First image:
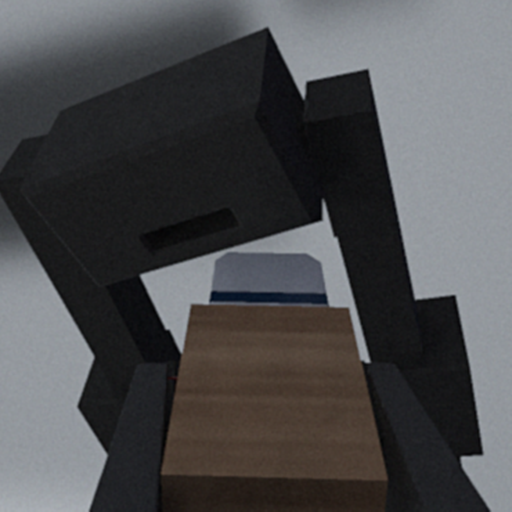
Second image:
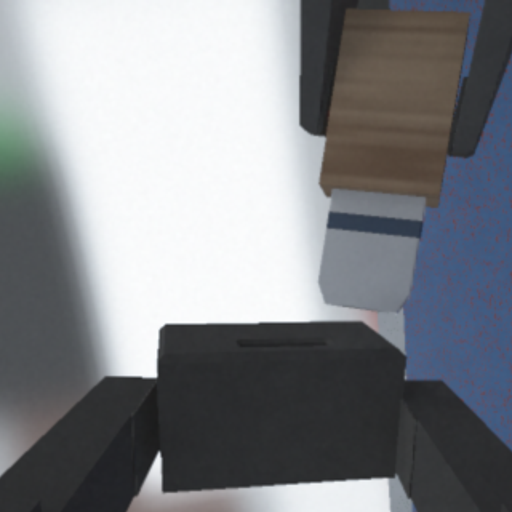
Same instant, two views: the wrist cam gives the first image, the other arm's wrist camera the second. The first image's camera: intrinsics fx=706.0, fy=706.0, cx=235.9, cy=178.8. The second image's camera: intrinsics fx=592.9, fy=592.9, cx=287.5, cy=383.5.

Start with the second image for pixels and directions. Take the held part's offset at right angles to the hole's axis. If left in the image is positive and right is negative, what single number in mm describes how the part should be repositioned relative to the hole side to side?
+16.8 mm
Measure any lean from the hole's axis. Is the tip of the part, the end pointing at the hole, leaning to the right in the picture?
No
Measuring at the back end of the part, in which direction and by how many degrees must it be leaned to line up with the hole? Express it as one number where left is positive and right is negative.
+6°
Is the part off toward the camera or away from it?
toward
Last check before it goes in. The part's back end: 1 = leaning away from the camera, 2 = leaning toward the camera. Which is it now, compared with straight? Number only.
1
